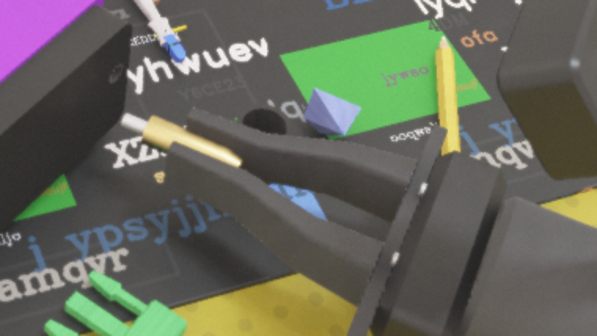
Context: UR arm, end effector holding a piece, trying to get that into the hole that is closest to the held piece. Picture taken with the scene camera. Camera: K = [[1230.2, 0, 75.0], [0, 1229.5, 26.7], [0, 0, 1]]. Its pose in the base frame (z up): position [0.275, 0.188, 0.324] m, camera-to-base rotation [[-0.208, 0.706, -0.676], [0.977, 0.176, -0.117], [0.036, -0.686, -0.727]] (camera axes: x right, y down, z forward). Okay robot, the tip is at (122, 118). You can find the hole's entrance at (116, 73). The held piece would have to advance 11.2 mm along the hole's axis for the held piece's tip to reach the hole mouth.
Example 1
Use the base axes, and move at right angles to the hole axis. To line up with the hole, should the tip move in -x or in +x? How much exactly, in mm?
8 mm -x

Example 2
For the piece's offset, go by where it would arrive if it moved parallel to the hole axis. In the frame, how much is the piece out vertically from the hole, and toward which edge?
14 mm, toward the bottom edge

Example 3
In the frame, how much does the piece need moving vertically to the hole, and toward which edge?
14 mm, toward the top edge

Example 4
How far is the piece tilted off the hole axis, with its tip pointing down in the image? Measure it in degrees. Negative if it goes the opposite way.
9.9

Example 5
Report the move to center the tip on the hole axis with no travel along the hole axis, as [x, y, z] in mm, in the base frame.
[-8.1, 4.3, 10.6]

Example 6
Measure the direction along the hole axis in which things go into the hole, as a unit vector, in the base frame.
[-0.47, -0.89, 0.00]

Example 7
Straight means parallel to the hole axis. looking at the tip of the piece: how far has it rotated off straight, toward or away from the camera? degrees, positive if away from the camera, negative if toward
-6.9°

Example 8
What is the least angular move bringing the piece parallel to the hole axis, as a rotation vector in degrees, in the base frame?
[0, 0, -12]
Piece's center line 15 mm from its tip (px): (157, 133)
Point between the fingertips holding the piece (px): (178, 145)
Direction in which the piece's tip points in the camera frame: [-0.88, -0.36, 0.30]
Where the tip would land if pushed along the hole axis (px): (100, 104)
